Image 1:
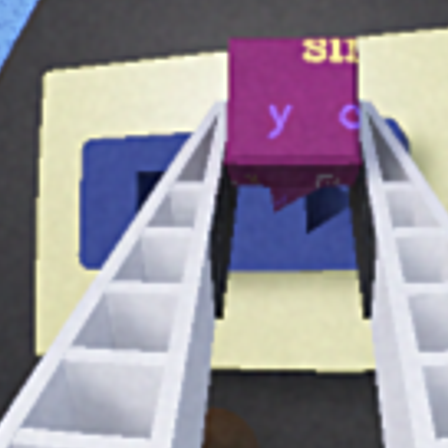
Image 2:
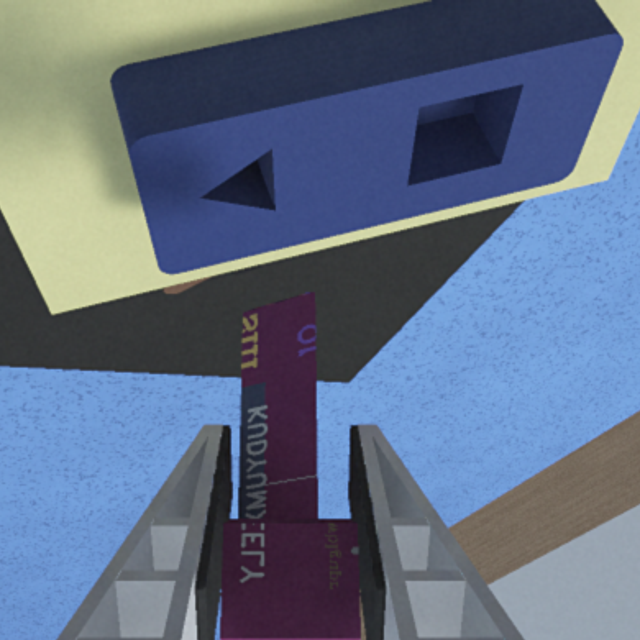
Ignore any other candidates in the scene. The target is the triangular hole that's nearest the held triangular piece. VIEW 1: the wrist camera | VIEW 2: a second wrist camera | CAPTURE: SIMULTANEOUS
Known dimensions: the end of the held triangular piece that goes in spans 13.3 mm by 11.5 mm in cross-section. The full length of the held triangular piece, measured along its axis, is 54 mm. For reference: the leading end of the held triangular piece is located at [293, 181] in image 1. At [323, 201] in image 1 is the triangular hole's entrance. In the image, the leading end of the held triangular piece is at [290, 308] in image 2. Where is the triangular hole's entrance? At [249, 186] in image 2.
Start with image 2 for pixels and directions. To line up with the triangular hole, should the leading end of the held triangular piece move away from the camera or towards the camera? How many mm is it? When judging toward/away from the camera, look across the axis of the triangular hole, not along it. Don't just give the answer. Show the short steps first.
Image 2: leading end at [290, 308], triangular hole at [249, 186]
Image 1: leading end at [293, 181], triangular hole at [323, 201]
Let g be the gap along the axis, d the offset away from image 2's camera, and s the offset to the right in image 2
s ≈ -0.2 mm
In image 2 it looks 20.2 mm out along the axis: 0.75 g + 0.67 d = 20.2
In image 1 it looks -1.5 mm across the axis (down is positive): -0.84 d + 0.55 s = -1.5
Solving: g = 25.5 mm, d = 1.7 mm
Final answer: 1.7 mm towards

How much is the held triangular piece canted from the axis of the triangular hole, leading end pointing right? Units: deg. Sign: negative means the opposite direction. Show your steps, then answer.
Leading end at [290, 308]
50 mm back along its center line: [290, 626]
If it were straight, that would be at [393, 605]
The difference has a component of 105.5 px left
At about 7.35 px/mm, that's 105.5 / 7.35 = 14.4 mm
Its rear end leans asin(14.4 / 50) = 17° that way, so its leading end points right
Final answer: 17

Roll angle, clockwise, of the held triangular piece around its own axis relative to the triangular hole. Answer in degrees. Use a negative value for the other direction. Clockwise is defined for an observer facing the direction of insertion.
0

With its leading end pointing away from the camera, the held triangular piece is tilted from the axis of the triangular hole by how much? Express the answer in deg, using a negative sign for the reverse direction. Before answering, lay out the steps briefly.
If it were straight, the held triangular piece would be seen about 57° from end-on
It's seen about 60° from end-on
Its rear end leans 60 - 57 = 3° away from the camera, so its leading end points towards the camera
Final answer: -3
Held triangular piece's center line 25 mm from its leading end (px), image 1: [293, 150]
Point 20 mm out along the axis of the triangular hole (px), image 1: [300, 192]
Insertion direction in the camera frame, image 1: [0.28, 0.26, 0.93]
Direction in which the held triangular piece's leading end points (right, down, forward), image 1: [0.00, 0.35, 0.94]
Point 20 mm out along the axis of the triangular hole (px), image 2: [280, 275]
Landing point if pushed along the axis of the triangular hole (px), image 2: [250, 193]
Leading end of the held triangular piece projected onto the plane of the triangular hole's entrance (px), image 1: [323, 194]
